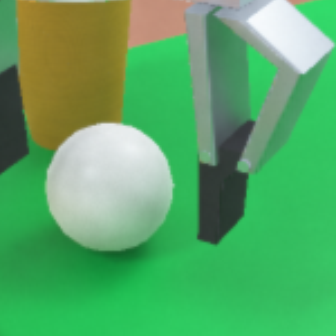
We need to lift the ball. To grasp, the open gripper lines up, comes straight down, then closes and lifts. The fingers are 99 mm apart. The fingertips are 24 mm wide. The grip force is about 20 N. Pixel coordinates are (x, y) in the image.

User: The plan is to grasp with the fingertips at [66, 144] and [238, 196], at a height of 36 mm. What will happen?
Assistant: It's held firmly, and lifts cleanly.
